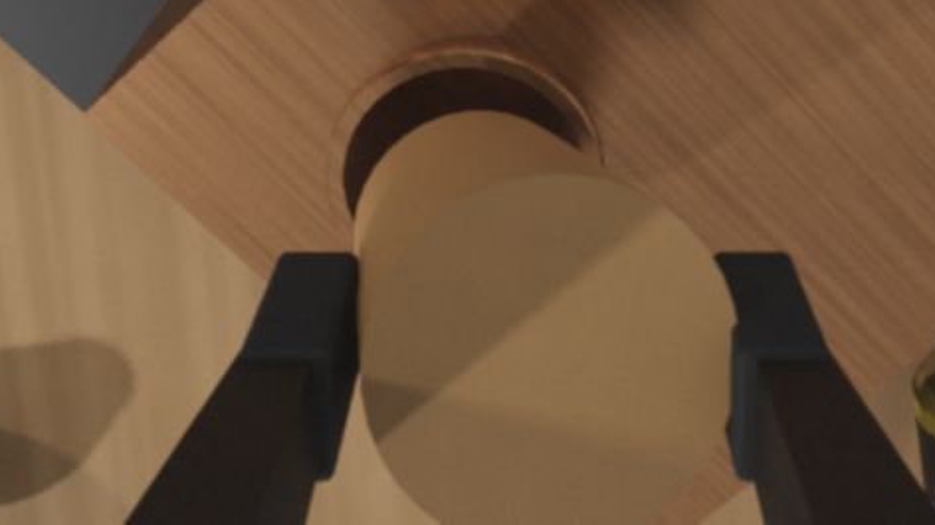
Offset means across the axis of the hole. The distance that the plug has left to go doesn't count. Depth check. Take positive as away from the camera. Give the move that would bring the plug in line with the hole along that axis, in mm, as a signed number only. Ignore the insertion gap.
+1.3
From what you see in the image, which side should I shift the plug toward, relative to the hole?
The left
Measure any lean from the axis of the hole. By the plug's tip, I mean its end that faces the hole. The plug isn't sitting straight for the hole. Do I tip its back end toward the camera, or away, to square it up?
Away
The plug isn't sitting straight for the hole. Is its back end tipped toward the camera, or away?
Toward
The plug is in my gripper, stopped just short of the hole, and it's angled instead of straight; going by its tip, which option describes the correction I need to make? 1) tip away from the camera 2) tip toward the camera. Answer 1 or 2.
2
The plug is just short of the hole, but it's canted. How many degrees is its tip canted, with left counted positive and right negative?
+8°
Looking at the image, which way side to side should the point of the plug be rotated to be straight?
Right
